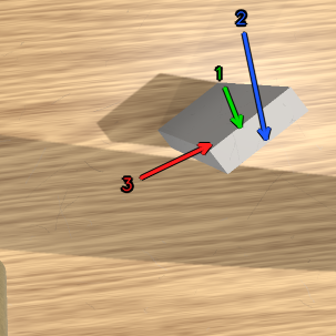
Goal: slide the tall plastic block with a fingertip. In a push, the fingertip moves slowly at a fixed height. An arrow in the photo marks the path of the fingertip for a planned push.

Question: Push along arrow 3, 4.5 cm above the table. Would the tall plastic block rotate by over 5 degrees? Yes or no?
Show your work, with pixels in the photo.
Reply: The push goes from (141, 177) to (209, 145).
In the photo, it goes mostly right.
The center of mass is at (222, 121). Projected to the push's height, it's at (226, 122).
The push's line passes below the center of mass.
Pushing right, below the center of mass, turns it counterclockwise.
Answer: Yes
